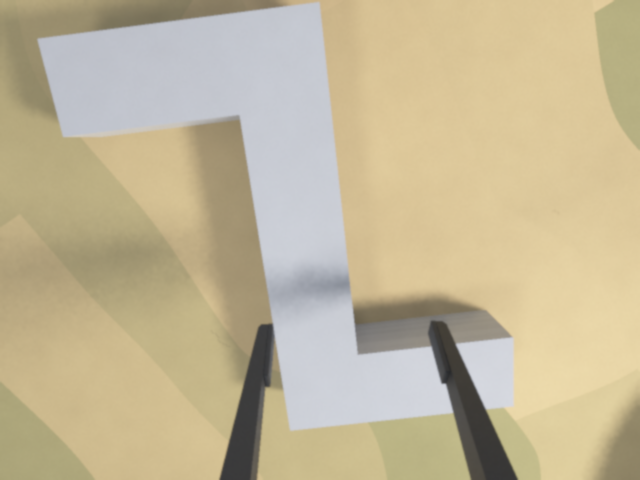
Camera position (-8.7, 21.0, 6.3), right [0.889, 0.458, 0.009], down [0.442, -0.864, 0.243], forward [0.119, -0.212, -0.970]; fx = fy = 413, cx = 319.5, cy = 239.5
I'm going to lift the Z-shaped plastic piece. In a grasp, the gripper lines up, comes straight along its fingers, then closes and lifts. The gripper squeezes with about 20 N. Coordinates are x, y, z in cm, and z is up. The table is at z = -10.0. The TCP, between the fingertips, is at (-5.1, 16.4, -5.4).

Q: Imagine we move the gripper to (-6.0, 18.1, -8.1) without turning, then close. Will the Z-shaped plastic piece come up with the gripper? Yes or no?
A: No

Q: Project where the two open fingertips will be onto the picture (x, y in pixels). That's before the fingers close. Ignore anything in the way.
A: (281, 247) and (414, 245)

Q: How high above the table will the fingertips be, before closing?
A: 1.9 cm

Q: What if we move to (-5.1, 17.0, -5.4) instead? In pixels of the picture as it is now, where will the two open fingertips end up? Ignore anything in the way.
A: (282, 313) and (438, 311)

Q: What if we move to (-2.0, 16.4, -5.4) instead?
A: (363, 370) and (513, 367)
